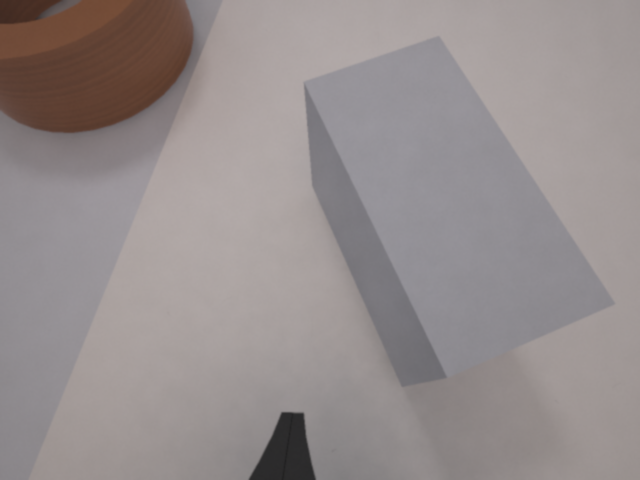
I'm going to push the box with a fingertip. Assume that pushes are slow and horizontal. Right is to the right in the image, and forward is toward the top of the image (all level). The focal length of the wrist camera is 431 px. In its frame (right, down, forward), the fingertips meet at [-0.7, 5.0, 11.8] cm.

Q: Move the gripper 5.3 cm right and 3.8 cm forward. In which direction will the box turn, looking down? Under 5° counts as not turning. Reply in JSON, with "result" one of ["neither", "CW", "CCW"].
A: {"result": "CCW"}

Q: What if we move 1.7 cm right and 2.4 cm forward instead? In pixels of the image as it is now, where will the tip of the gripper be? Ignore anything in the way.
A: [351, 333]
